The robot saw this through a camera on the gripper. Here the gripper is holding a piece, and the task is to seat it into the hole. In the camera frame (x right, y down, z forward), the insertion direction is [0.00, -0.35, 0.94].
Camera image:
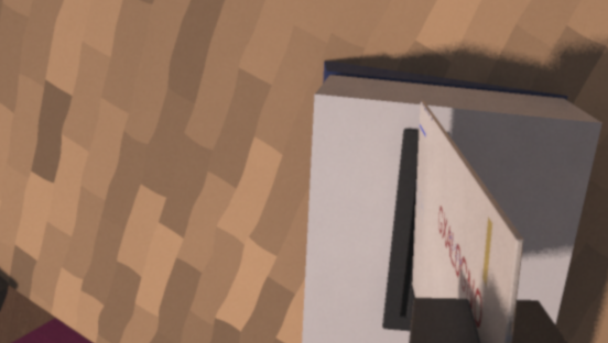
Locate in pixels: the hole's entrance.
[413, 238]
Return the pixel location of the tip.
[417, 197]
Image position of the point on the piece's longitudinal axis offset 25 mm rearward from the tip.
[431, 235]
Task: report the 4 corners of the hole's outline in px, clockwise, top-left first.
[420, 151], [427, 152], [406, 315], [401, 315]
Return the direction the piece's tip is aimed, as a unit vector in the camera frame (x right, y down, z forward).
[-0.09, -0.35, 0.93]
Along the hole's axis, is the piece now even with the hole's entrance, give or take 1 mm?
No
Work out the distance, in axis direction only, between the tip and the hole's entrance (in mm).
8.2
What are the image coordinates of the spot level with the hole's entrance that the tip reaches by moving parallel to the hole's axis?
[416, 188]
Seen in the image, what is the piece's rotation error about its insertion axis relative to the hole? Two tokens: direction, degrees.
anticlockwise 4
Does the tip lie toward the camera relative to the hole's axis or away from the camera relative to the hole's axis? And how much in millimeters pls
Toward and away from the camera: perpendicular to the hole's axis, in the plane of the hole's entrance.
15.7 mm toward
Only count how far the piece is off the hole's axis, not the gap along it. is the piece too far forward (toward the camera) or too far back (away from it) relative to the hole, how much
too far forward, 15.7 mm
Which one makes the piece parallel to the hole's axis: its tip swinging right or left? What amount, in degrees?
5° right
